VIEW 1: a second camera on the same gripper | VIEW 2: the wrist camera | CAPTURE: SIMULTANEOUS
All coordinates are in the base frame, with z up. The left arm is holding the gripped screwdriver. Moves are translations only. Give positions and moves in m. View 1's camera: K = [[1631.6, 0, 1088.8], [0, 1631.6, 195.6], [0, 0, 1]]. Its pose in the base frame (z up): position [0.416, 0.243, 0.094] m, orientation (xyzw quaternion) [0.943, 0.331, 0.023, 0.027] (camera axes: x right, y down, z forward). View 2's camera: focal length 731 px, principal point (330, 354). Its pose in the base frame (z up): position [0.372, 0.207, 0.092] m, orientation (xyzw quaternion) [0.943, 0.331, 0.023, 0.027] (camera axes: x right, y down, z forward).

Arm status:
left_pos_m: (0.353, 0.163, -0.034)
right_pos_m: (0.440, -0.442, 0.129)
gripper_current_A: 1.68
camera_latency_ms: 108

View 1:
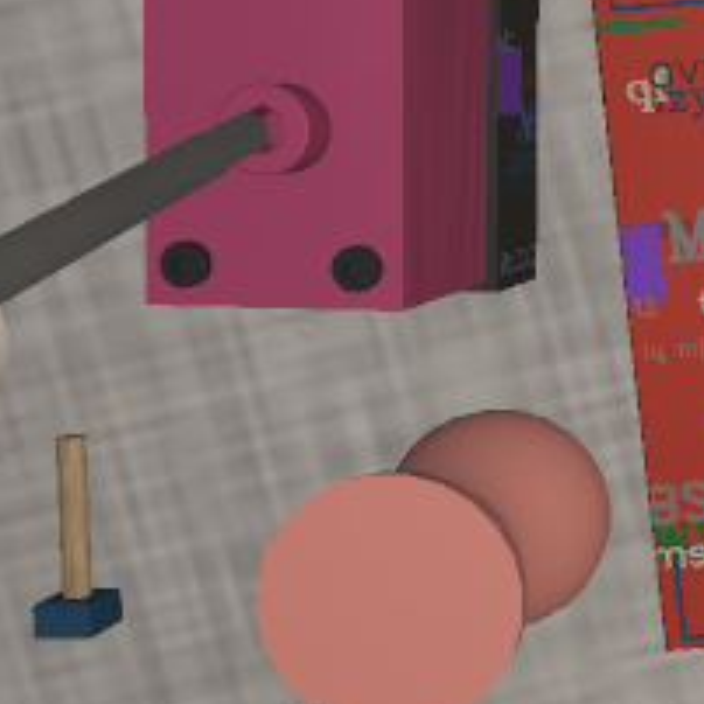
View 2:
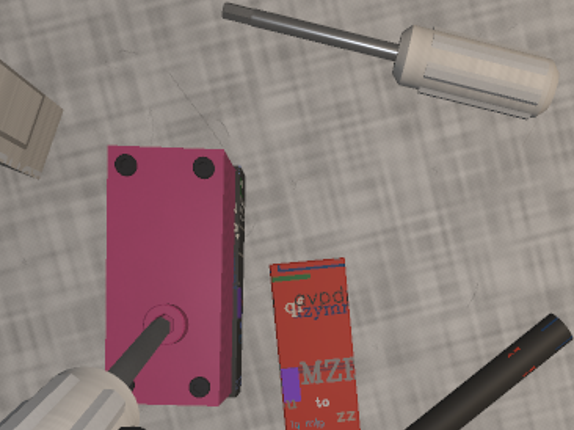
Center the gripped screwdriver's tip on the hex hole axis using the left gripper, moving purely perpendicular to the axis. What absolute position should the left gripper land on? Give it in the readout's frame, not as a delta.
(0.353, 0.163, -0.034)
